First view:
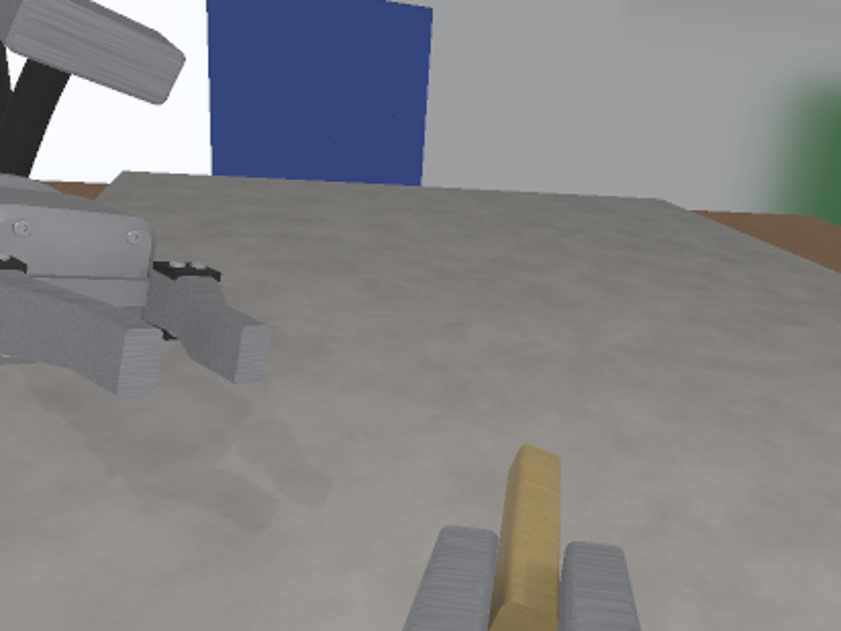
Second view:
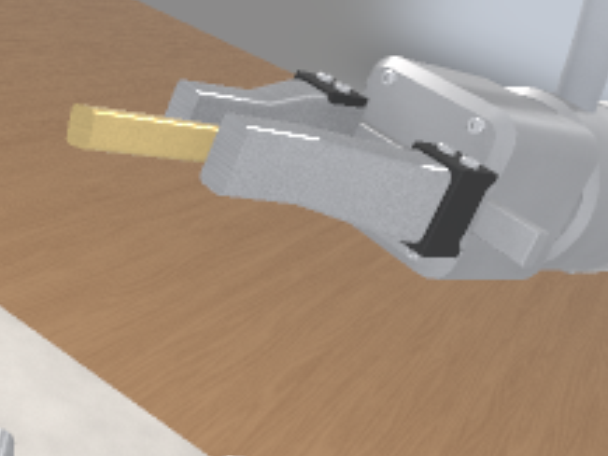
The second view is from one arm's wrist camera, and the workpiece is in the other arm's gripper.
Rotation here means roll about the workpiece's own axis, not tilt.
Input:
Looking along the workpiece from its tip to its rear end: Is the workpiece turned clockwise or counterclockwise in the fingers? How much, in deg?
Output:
16° counterclockwise
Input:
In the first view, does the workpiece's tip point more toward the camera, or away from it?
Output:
Away
